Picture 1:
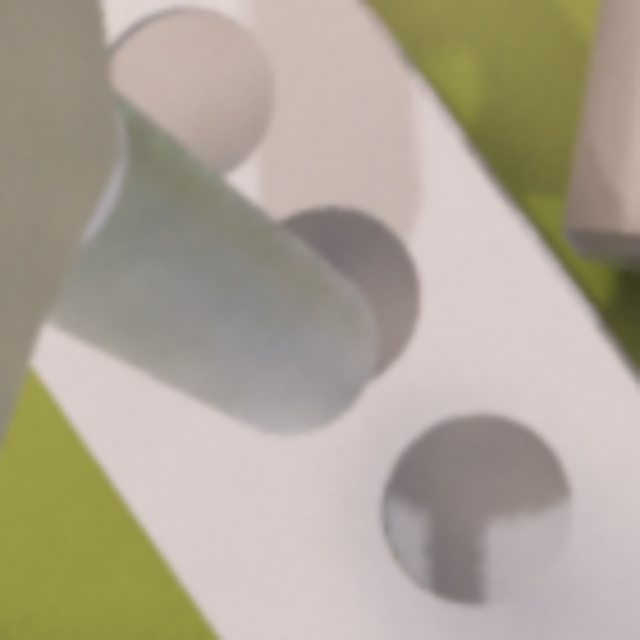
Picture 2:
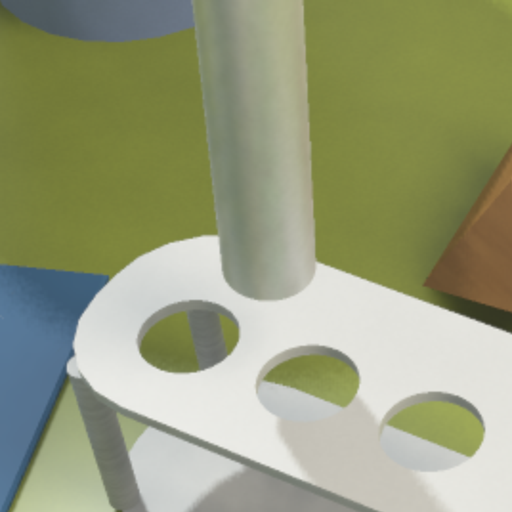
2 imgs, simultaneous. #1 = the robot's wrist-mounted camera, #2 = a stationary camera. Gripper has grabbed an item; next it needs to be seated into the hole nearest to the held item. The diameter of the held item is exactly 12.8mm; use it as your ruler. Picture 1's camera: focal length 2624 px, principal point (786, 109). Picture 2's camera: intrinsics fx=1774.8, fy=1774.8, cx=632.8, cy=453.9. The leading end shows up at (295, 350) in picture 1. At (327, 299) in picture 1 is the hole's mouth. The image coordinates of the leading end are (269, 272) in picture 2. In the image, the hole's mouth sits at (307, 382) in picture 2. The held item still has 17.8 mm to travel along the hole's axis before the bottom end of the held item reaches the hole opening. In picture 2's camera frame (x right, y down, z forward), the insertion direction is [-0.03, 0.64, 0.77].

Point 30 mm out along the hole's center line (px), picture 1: (242, 254)
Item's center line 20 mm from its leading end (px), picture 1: (218, 300)
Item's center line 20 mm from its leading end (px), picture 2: (261, 168)
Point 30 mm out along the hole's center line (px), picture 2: (282, 230)
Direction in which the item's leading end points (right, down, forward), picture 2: [-0.11, 0.60, 0.79]
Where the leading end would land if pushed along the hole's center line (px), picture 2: (285, 360)
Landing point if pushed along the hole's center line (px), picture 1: (342, 370)
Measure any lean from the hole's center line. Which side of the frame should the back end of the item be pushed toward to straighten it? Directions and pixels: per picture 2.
Left
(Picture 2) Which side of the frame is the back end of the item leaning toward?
Right
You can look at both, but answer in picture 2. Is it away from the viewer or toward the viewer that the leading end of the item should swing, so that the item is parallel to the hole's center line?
Toward
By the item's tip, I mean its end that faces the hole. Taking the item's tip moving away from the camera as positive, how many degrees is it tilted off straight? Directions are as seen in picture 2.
3.9°
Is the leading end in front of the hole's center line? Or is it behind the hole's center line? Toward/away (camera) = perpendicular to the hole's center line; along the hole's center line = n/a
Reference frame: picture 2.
Behind
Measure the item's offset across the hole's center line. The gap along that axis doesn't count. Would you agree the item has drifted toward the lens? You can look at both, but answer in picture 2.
No
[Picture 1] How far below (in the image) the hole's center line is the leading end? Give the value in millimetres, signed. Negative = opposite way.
6
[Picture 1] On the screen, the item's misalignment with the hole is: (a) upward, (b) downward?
(b) downward
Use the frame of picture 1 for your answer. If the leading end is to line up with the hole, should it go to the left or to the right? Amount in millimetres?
1 mm left
